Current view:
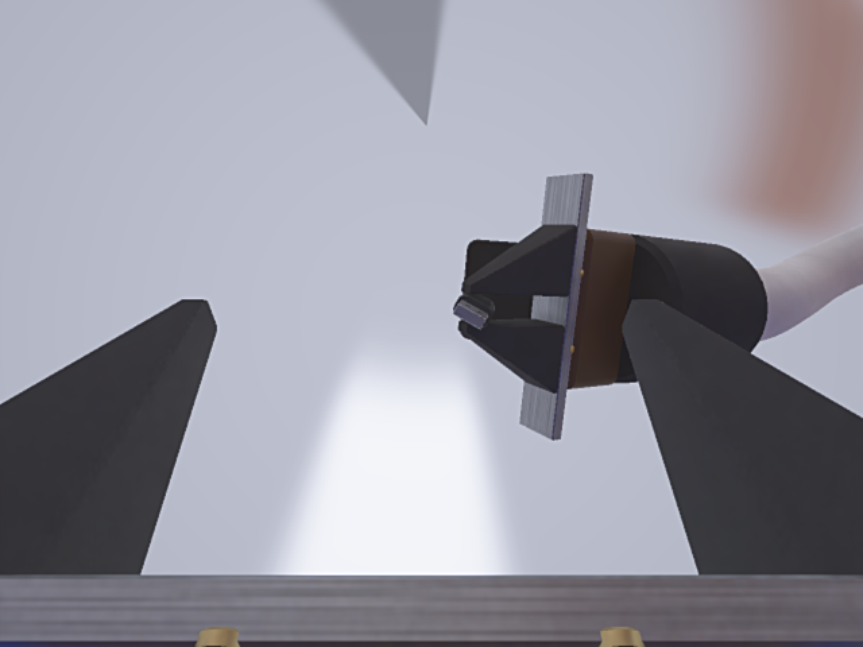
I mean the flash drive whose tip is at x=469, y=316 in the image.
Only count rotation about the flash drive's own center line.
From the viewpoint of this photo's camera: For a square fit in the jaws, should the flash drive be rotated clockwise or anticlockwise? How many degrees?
24 deg anticlockwise
